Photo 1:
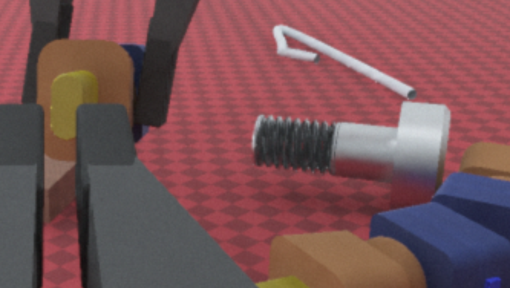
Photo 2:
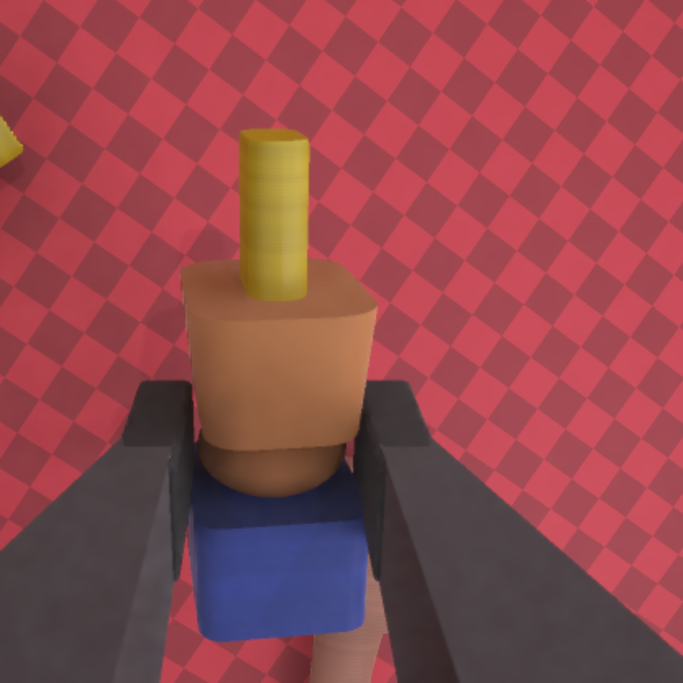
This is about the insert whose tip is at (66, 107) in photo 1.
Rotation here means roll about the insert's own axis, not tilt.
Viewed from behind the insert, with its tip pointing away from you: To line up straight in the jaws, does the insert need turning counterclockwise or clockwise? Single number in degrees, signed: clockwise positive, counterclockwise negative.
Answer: -8
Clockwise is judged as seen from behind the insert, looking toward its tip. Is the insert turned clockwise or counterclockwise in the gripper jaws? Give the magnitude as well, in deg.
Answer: 8° clockwise
